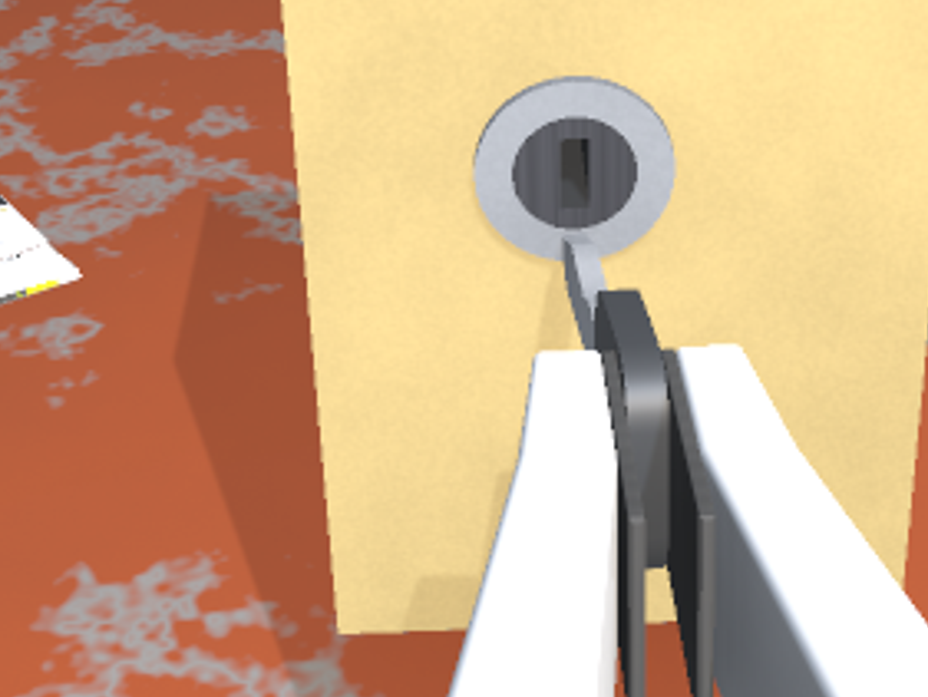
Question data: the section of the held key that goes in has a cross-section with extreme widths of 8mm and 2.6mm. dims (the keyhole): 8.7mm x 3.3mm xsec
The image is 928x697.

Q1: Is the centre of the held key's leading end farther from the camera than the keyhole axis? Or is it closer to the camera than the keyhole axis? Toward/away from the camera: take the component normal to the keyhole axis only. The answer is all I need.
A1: Farther
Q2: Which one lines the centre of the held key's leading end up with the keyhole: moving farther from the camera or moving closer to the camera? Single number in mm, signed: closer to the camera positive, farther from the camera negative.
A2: 8.6
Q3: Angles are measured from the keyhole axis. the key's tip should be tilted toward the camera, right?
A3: yes
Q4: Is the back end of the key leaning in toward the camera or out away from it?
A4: toward
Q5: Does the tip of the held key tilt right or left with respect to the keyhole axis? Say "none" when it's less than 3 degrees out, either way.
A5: Left
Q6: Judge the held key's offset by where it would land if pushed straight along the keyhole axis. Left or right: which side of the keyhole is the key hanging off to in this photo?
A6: left
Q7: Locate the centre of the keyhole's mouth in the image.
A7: (574, 173)
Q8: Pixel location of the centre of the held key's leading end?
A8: (574, 243)
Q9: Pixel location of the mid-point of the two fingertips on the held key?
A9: (638, 443)
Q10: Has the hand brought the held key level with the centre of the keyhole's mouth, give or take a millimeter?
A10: Yes
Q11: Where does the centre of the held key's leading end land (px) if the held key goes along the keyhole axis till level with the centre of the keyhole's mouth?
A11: (573, 242)
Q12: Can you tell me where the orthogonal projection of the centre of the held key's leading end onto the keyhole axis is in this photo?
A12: (575, 175)
